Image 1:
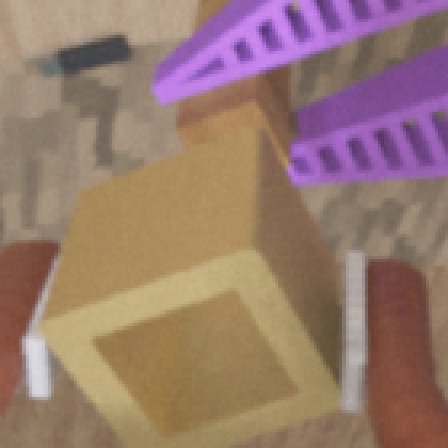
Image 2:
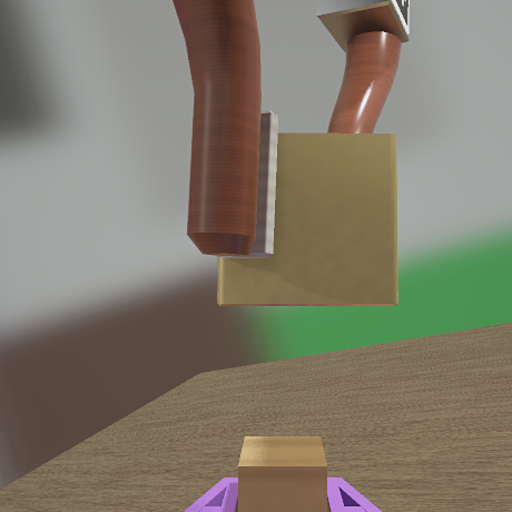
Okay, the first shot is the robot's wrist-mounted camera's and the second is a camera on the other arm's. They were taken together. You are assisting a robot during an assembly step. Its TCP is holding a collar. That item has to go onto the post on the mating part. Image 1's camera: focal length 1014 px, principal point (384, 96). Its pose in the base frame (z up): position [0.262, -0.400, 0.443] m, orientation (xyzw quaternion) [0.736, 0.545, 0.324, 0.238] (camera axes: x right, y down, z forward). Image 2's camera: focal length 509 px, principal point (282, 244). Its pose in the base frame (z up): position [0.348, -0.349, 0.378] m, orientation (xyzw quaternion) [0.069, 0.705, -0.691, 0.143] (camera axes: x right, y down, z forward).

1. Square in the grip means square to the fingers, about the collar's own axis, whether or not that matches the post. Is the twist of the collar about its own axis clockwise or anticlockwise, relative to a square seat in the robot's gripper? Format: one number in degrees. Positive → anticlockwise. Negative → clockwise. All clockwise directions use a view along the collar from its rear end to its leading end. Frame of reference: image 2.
26

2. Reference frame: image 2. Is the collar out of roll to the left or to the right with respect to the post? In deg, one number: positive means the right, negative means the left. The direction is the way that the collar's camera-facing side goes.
1

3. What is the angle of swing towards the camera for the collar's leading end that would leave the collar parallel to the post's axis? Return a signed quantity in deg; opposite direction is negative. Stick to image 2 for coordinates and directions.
0

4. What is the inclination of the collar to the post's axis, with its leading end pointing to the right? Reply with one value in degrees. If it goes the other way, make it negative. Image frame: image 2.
0
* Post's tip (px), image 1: (233, 149)
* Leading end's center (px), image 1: (212, 230)
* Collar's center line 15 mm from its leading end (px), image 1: (202, 319)
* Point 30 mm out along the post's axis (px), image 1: (220, 296)
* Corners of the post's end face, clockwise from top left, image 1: (174, 129), (255, 100), (290, 167), (212, 195)
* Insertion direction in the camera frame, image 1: [-0.08, -0.50, 0.86]
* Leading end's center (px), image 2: (303, 300)
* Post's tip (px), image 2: (282, 450)
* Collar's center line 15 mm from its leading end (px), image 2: (303, 198)
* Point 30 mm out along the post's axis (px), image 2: (282, 244)
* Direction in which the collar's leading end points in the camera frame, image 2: [0.00, 1.00, -0.04]
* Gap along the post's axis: 2.17 cm
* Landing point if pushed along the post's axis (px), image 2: (303, 449)
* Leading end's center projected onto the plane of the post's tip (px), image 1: (223, 131)
